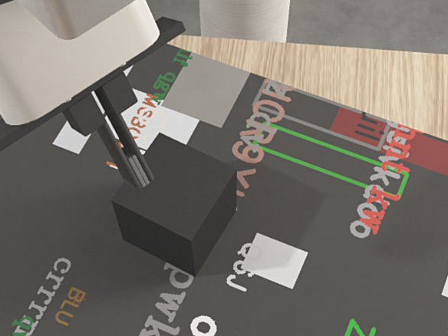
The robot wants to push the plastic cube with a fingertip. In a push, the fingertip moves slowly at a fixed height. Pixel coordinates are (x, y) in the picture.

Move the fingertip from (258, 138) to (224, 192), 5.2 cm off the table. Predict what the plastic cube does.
It slides, and turns clockwise by about 20° (seen from above).
